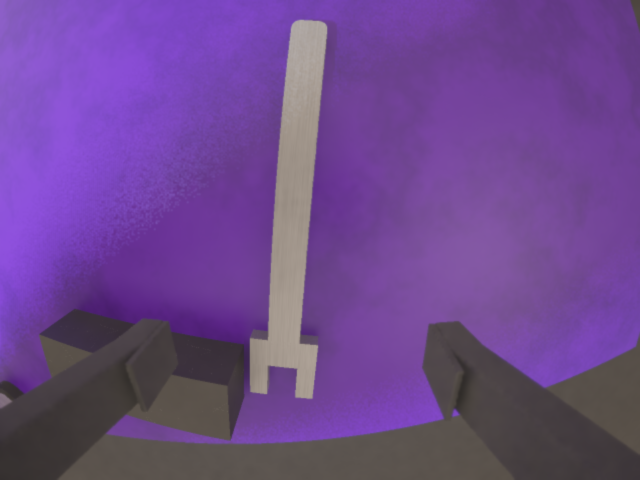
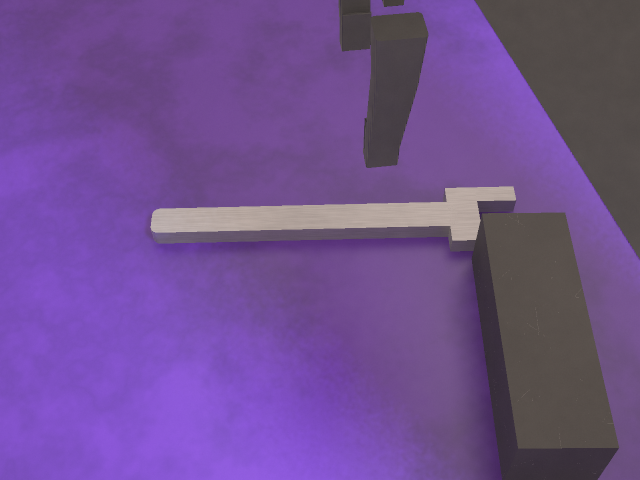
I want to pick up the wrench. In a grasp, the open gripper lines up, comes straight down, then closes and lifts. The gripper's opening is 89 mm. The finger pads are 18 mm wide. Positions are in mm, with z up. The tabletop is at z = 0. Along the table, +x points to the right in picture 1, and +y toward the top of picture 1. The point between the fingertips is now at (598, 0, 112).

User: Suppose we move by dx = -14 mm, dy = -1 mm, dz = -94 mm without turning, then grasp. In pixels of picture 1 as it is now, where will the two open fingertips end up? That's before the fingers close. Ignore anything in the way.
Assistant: (214, 264) and (358, 265)

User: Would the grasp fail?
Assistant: Yes.

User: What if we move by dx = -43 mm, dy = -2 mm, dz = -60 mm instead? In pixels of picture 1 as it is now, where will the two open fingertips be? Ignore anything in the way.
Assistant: (148, 283) and (307, 287)

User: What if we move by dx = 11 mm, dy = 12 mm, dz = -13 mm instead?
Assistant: (208, 300) and (446, 298)

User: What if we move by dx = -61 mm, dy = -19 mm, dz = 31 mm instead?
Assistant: (29, 401) and (235, 452)

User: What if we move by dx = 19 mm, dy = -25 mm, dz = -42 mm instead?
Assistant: (251, 345) and (431, 342)
